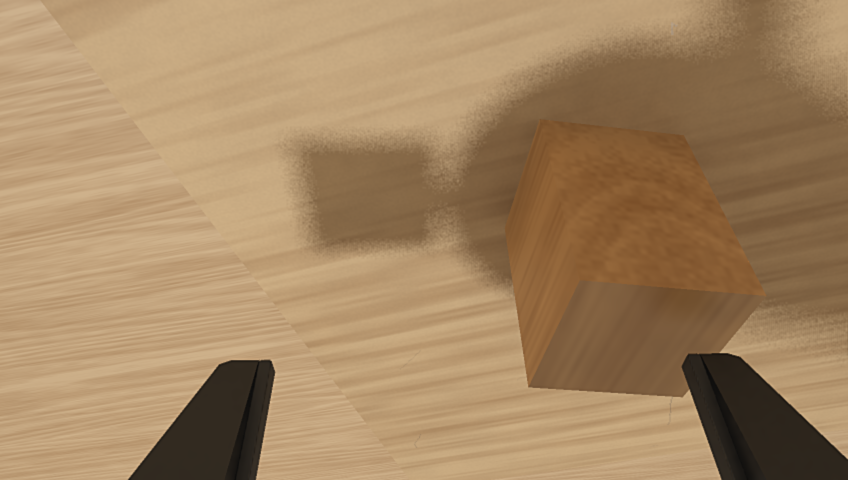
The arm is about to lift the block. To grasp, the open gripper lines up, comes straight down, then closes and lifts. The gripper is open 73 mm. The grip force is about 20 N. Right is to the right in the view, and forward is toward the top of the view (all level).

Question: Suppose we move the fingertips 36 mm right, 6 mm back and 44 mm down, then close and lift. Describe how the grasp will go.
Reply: It's held firmly, and lifts cleanly.

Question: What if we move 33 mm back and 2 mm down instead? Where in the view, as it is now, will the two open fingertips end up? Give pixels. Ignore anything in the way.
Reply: [301, 439] and [635, 434]

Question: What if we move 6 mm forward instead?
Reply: [268, 345] and [693, 339]

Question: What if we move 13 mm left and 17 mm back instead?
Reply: [220, 414] and [589, 408]

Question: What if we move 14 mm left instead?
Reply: [193, 365] and [603, 359]

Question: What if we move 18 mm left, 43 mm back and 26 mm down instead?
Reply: [249, 371] and [533, 367]

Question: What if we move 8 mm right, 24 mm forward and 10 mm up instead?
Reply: [294, 330] and [814, 322]

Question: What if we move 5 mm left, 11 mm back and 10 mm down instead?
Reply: [264, 352] and [625, 347]
